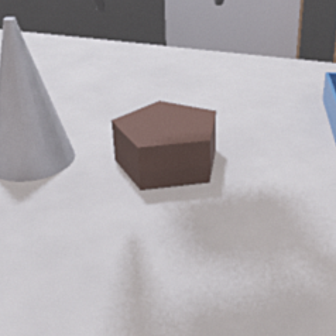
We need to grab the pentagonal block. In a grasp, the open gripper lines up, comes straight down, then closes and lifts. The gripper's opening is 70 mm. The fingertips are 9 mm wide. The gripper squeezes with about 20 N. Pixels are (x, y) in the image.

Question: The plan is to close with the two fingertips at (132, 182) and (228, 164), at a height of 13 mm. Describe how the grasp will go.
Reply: A finger catches its edge, and pushes it aside.
